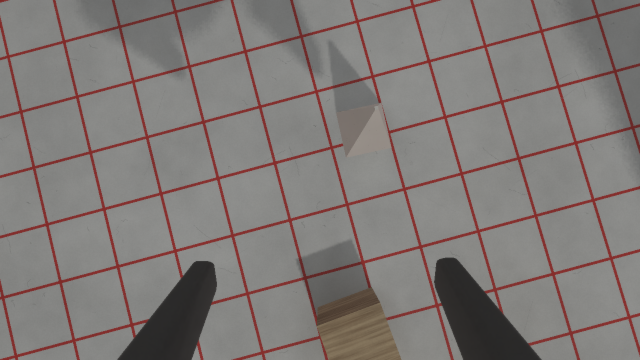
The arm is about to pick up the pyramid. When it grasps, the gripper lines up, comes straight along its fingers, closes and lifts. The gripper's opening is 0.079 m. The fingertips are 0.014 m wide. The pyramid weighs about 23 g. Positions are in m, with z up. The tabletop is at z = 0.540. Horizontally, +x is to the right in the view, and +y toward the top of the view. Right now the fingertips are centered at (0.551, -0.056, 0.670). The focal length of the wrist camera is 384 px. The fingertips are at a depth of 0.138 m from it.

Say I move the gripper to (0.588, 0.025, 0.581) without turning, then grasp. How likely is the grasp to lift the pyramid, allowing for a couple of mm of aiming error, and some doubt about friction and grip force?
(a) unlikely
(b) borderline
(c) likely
c

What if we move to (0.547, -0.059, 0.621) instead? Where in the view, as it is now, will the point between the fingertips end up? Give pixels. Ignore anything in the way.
(316, 260)

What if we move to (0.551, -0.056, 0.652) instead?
(325, 265)

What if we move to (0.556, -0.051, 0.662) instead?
(339, 256)

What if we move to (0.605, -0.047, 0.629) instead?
(440, 238)
